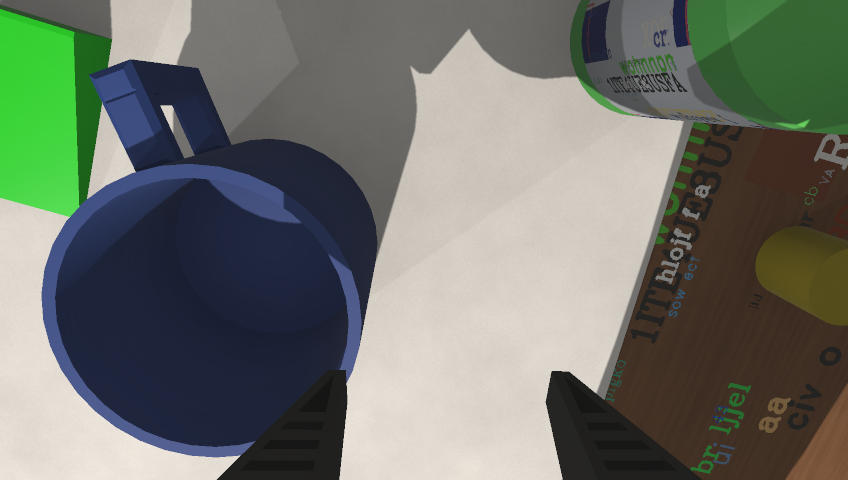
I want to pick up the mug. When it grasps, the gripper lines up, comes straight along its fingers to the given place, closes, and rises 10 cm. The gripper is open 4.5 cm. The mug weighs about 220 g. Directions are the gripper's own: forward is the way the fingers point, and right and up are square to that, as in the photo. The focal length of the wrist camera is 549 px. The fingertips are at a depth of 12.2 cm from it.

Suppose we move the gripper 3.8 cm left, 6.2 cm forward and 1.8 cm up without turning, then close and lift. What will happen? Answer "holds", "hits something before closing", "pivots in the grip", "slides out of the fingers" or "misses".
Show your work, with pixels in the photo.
Open fingertips: (237, 191) and (387, 194)
Their height above the table: 5.7 cm
Way in: clear.
The fingers overlap it by 2.7 cm from their tips.
Width at the pads: 2.3 cm
Once gripped, the pads press on it about 10° from head-on.
Weight: about 220 g
Center of mass: (245, 252)
The pads can hold that.
Answer: holds
